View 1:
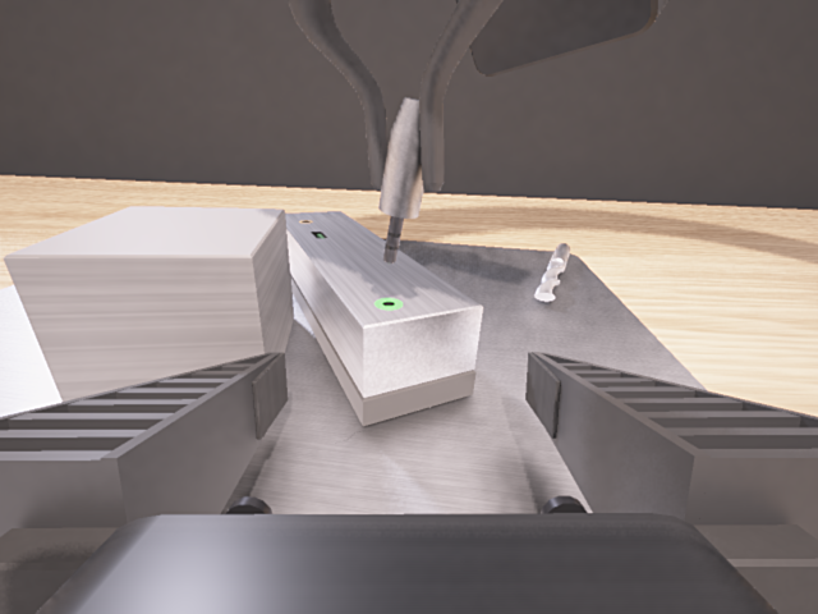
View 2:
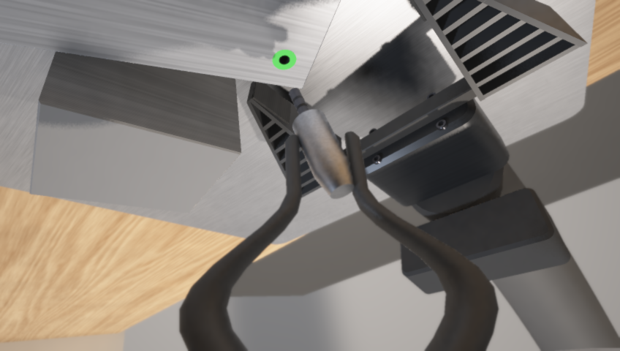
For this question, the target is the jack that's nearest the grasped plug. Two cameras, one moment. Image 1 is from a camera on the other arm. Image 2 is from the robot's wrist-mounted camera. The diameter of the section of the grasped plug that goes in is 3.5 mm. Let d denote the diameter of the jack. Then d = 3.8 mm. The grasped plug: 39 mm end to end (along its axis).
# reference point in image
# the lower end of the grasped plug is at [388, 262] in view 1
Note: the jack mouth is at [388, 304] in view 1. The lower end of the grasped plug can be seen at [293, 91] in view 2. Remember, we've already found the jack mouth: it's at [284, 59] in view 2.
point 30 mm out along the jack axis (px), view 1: [391, 196]
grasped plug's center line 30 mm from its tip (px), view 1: [411, 143]
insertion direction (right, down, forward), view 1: [-0.05, 0.91, 0.42]
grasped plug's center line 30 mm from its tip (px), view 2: [329, 164]
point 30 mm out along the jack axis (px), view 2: [298, 130]
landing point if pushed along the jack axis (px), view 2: [288, 63]
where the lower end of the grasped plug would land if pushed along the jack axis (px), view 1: [387, 306]
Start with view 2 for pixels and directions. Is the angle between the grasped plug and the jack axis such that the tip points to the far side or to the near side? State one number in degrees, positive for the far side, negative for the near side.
1
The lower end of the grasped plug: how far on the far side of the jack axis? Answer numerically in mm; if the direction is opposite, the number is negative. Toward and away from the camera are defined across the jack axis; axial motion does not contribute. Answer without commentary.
2
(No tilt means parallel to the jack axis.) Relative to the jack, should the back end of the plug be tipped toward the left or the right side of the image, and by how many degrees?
Toward the left side, 10 degrees
